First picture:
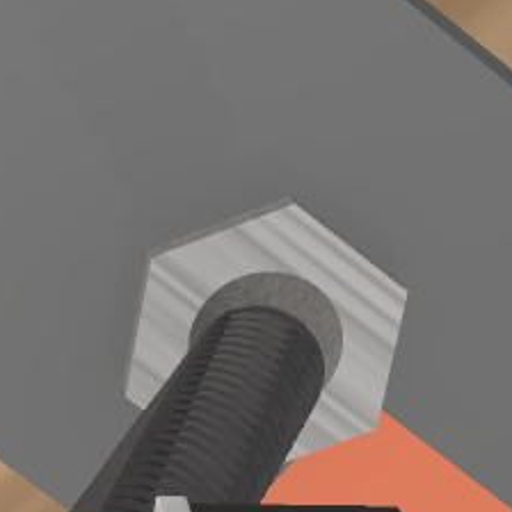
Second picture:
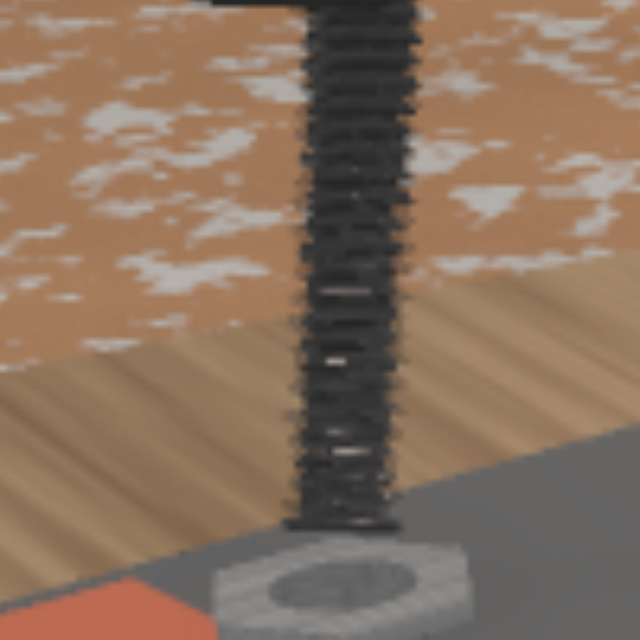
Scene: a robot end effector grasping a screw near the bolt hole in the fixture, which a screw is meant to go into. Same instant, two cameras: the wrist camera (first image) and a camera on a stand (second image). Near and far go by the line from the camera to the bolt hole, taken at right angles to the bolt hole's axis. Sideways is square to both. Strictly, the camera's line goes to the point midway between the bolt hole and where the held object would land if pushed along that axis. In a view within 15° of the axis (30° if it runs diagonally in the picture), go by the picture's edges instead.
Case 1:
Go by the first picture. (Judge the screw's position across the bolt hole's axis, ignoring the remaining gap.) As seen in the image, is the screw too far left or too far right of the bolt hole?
Too far left
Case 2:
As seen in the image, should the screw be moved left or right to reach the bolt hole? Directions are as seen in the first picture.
Right
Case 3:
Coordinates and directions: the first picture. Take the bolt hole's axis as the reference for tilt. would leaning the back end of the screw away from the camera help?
yes
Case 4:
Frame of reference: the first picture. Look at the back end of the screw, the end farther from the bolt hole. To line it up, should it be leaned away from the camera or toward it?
Away
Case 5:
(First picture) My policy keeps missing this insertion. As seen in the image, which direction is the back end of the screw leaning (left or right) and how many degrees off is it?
Left, 19 degrees
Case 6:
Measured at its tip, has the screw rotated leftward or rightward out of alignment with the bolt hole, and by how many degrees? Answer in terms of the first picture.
Rightward, 19°
